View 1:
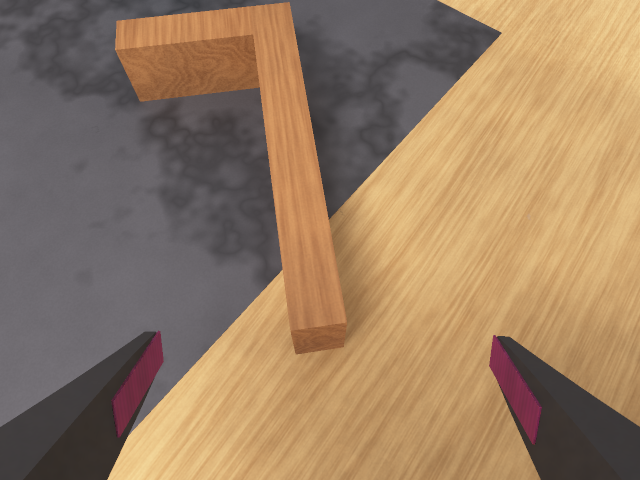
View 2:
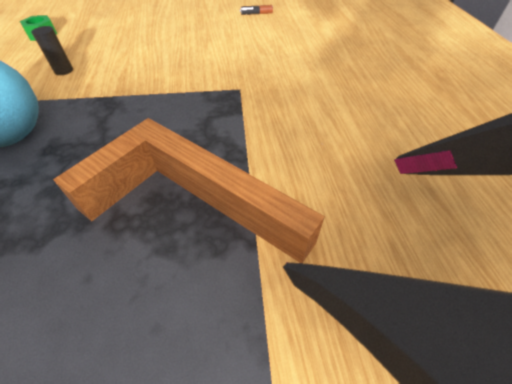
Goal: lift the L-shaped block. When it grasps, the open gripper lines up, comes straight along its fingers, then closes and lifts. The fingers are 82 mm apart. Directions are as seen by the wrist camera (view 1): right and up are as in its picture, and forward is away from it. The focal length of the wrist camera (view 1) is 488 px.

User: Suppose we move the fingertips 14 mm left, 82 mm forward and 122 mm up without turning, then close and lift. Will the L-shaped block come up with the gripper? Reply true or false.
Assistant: false

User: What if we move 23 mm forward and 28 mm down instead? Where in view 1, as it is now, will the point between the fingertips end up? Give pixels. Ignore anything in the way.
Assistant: (324, 425)

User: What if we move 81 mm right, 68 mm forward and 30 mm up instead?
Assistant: (532, 232)

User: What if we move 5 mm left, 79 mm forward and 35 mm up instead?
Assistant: (311, 221)

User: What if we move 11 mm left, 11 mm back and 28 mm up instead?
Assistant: (278, 236)
